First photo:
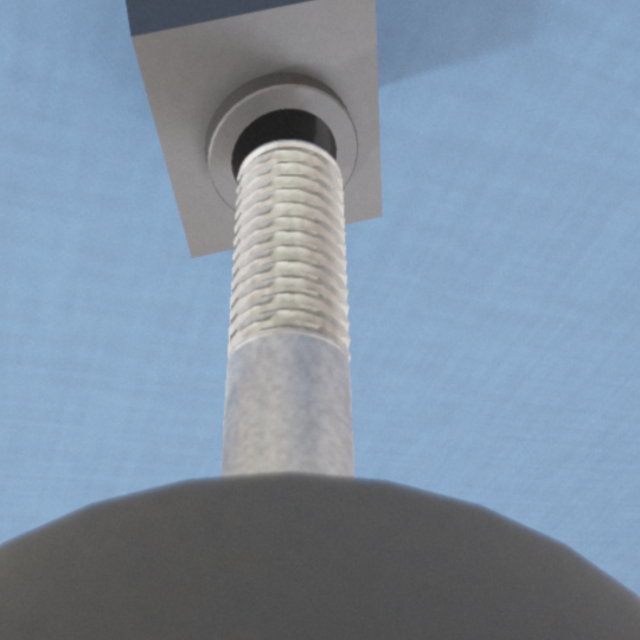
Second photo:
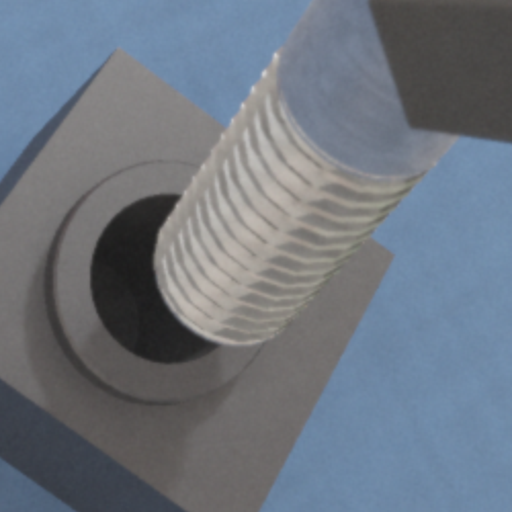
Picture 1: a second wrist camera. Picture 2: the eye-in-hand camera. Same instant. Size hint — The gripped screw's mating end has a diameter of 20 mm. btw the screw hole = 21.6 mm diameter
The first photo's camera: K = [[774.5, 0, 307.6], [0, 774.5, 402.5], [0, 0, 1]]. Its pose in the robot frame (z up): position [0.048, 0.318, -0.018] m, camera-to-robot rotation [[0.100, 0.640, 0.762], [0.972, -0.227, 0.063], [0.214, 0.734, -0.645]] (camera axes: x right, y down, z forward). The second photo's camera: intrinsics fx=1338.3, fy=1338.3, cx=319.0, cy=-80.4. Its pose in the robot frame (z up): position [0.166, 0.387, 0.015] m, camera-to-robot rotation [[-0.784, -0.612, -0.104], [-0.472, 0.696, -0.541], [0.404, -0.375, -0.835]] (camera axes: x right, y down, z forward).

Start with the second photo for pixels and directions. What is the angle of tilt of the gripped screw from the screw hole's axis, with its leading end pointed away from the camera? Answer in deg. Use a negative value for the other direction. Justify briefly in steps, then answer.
Leading end at (228, 271)
30 mm back along its center line: (321, 152)
If it were straight, that would be at (329, 225)
The difference has a component of 27.7 px away from the camera
At about 8.51 px/mm, that's 27.7 / 8.51 = 3.3 mm
Its back end leans asin(3.3 / 30) = 6° that way, so its leading end points toward the camera
Answer: -6
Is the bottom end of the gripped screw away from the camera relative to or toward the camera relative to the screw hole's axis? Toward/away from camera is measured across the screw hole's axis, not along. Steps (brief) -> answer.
The second photo: leading end at (228, 271), screw hole at (171, 276)
The first photo: leading end at (290, 179), screw hole at (284, 159)
Let g be the gap along the axis, d the offset away from the second photo's camera, and s the offset downward in the second photo
s ≈ 2.4 mm
In the second photo it looks 6.6 mm out along the axis: 0.34 g + 0.94 d - 0.02 s = 6.6
In the first photo it looks 3.6 mm out along the axis: 0.54 g - 0.57 d - 0.62 s = 3.6
Solving: g = 12.2 mm, d = 2.7 mm
Answer: Away
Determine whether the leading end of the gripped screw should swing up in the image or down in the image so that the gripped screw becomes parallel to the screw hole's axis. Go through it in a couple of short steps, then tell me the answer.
Leading end at (228, 271)
30 mm back along its center line: (321, 152)
If it were straight, that would be at (329, 225)
The difference has a component of 70.7 px up in the image
At about 9.68 px/mm, that's 70.7 / 9.68 = 7.3 mm
Its back end leans asin(7.3 / 30) = 14° that way, so its leading end points down in the image
Answer: Up
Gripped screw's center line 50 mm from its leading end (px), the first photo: (288, 409)
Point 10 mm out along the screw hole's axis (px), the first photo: (294, 187)
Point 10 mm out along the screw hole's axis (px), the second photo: (196, 264)
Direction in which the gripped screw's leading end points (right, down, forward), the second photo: [-0.38, 0.61, 0.70]
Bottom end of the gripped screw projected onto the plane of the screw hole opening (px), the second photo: (196, 285)
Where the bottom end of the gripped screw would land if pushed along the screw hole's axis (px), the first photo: (277, 145)
